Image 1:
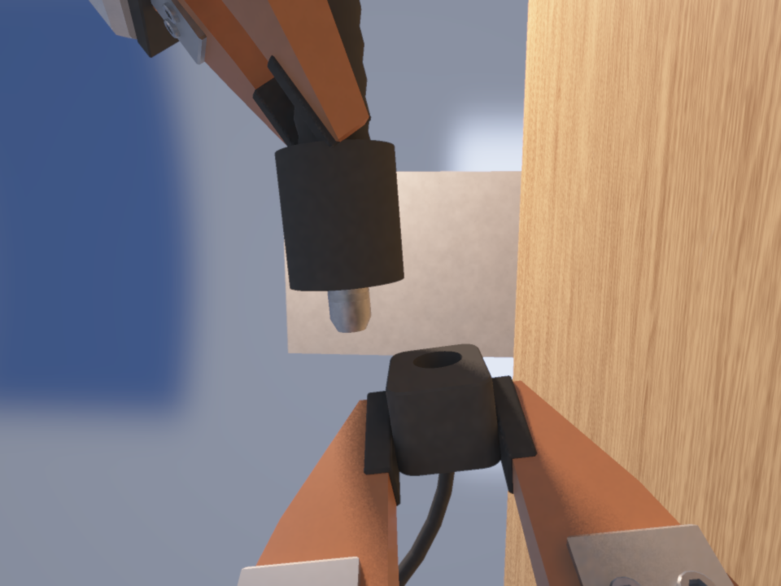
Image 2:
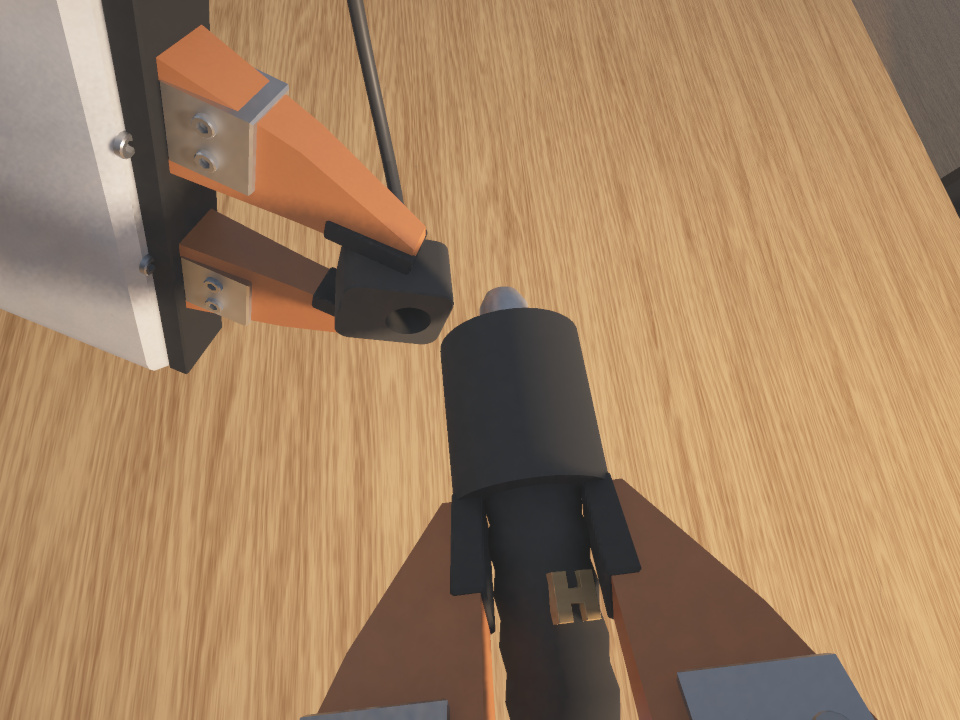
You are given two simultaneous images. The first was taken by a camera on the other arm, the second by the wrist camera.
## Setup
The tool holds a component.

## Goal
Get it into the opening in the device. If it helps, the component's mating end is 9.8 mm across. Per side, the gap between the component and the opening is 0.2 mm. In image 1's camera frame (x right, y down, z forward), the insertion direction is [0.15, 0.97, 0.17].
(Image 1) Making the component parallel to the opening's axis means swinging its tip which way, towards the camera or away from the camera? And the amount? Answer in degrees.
1.2° away
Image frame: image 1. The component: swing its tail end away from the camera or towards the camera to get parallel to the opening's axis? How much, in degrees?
1.2° towards
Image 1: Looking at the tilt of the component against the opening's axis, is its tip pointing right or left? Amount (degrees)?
4.2° left
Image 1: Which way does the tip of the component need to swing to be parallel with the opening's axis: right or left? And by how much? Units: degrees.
4.2° right
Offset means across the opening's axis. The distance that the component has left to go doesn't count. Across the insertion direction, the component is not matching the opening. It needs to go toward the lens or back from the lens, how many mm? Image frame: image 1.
Toward the lens, 16 mm.
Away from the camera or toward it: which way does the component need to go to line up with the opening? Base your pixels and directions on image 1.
toward
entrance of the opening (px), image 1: (437, 359)
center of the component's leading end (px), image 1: (352, 329)
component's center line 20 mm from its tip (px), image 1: (344, 245)
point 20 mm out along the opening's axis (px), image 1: (424, 263)
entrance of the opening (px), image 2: (408, 321)
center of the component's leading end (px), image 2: (501, 295)
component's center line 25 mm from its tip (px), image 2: (518, 409)
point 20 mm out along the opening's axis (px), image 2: (412, 399)
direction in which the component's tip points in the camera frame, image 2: [-0.11, -0.89, 0.45]
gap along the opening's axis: 5 mm
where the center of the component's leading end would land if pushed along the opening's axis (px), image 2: (498, 276)
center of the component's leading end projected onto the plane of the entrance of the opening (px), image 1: (355, 349)
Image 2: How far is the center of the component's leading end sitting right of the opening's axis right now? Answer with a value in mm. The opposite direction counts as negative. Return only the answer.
20
